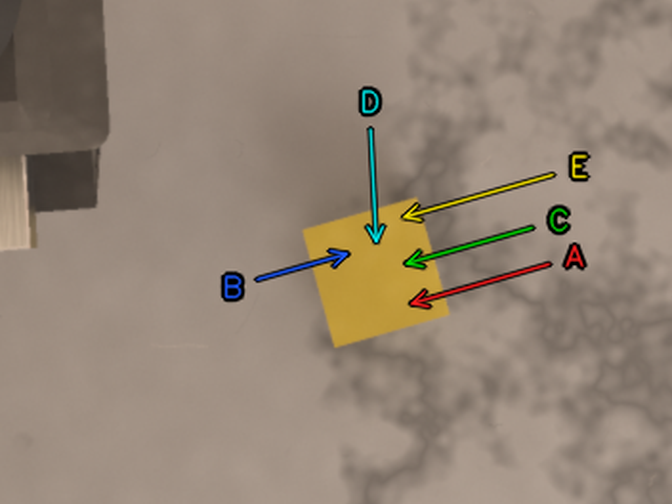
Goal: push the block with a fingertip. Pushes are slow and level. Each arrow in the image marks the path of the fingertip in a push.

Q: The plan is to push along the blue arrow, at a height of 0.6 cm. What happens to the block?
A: It slides, and turns clockwise by about 10° (seen from above).
